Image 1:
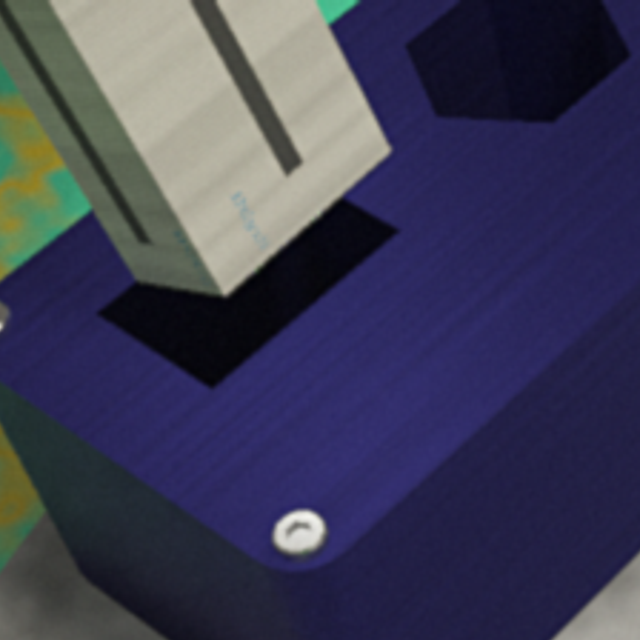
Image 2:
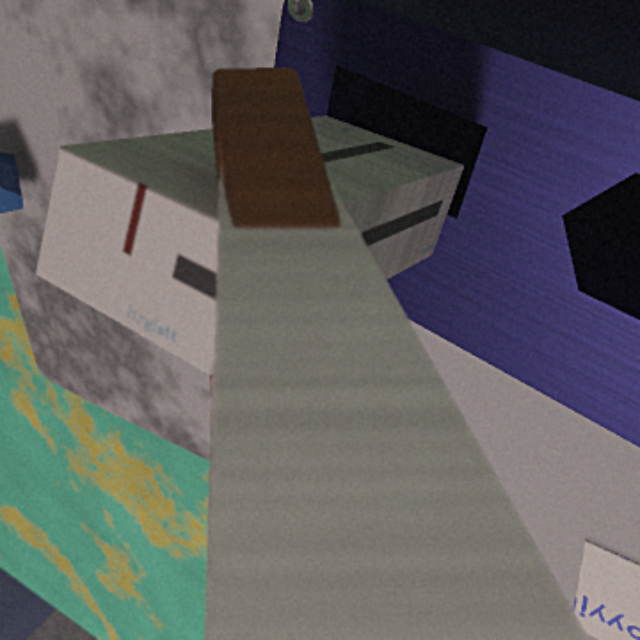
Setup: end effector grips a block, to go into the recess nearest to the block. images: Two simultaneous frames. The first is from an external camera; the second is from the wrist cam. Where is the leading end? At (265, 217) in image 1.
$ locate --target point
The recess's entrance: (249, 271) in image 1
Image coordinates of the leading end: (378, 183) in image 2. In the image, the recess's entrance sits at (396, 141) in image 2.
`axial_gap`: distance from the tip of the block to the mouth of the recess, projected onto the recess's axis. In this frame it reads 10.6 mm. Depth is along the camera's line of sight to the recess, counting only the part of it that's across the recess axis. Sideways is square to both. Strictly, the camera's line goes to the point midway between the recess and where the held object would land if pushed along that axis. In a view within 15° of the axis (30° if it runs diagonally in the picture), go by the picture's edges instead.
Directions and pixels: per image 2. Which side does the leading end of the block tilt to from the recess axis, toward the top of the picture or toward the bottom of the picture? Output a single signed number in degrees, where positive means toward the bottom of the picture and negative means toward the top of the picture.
+10
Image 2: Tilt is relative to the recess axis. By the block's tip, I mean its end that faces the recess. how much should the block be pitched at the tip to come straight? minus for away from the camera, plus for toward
+19°
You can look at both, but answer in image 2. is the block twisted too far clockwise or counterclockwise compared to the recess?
counterclockwise
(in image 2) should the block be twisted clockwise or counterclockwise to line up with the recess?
clockwise
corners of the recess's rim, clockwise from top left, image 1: (95, 313), (283, 162), (401, 230), (212, 390)
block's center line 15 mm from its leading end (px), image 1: (209, 119)
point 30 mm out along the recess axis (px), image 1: (186, 100)
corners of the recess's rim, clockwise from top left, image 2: (336, 64), (487, 127), (456, 219), (319, 153)
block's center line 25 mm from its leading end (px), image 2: (327, 198)
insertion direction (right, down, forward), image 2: [0.65, -0.45, 0.62]
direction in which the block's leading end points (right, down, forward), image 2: [0.58, -0.14, 0.80]
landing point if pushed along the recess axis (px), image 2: (401, 162)
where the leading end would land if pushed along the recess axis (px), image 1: (284, 274)
